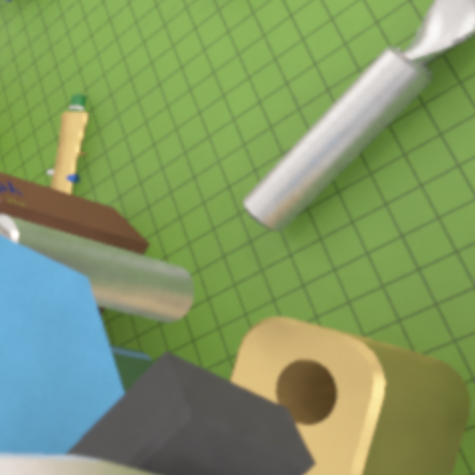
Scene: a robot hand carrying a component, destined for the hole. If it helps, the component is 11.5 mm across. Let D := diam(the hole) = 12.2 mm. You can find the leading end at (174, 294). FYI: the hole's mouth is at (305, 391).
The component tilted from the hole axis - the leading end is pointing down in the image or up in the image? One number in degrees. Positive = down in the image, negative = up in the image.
1

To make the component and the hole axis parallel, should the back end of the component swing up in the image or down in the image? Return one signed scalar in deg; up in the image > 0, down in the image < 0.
-1

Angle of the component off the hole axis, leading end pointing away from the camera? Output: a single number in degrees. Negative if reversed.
-1
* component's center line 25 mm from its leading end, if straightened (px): (86, 272)
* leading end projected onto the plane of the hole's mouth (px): (221, 306)
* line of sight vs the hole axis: 31°

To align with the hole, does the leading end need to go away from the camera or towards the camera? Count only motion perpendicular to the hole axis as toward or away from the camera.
towards

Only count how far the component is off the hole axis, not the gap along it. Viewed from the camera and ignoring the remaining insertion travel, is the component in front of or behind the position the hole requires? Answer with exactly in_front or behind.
behind
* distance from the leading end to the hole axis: 24.8 mm
